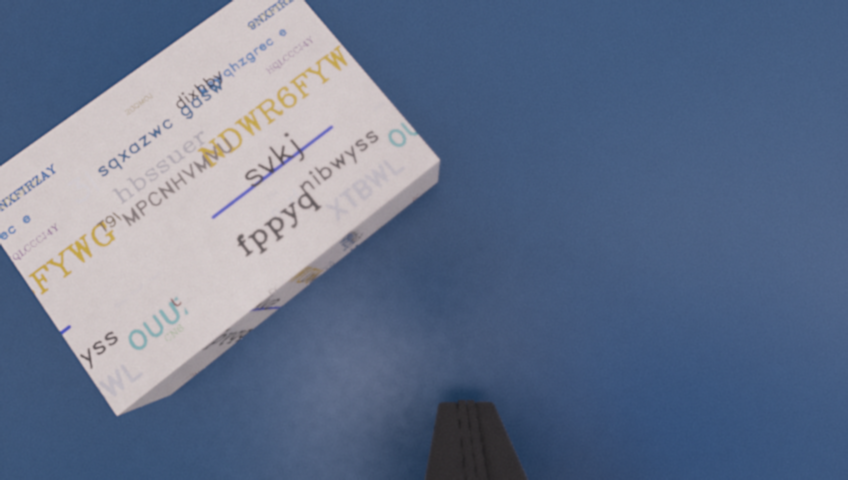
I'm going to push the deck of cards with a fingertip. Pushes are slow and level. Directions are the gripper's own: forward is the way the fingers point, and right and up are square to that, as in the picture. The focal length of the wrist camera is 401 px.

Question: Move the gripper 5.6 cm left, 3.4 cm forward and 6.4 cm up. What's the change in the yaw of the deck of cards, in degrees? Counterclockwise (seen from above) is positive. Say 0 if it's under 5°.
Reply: 25

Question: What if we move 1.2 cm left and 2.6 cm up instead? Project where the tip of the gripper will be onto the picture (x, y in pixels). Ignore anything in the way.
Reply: (417, 329)

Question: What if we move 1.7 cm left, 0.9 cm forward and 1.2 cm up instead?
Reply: (402, 354)
